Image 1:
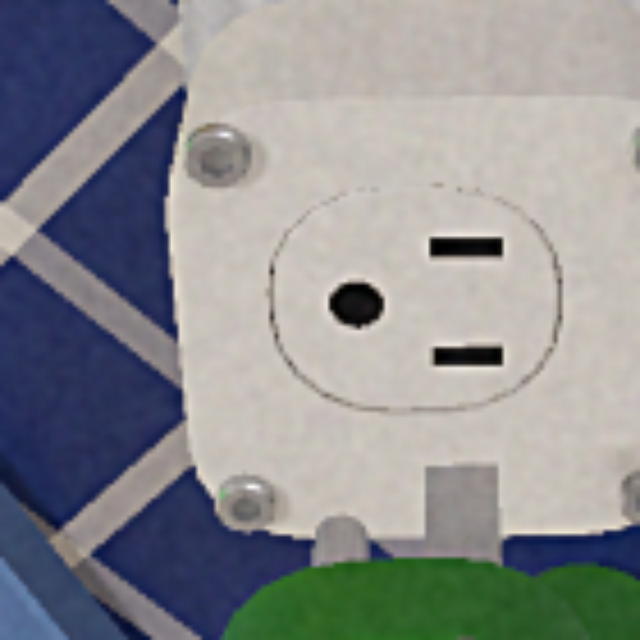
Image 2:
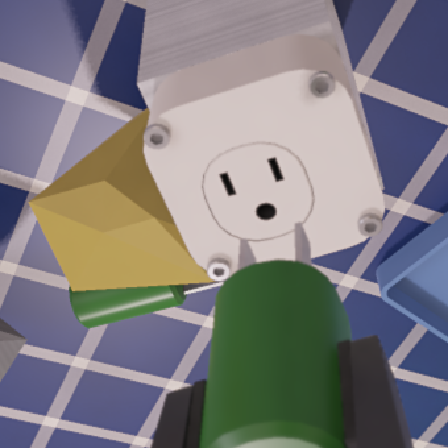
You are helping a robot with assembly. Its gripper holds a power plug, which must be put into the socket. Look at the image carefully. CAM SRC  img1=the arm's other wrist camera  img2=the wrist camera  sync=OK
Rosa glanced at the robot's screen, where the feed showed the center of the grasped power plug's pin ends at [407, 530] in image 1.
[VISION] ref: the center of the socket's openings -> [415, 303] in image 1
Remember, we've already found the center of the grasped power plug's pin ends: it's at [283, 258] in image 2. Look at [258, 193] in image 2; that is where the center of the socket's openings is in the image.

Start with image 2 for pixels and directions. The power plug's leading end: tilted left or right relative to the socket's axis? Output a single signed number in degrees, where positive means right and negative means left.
2

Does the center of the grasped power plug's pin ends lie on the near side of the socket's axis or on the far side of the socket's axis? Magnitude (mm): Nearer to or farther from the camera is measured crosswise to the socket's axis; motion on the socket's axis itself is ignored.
Near side, 1.0 mm
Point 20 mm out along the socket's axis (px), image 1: [413, 422]
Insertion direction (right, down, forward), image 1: [-0.01, -0.53, 0.85]
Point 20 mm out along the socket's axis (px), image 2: [259, 239]
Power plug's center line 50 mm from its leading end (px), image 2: [283, 434]
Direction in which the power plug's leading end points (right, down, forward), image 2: [-0.01, -0.50, 0.87]
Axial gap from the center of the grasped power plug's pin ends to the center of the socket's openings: 29.0 mm
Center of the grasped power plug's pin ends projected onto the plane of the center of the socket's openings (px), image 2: [279, 189]
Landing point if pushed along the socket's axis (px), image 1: [411, 348]
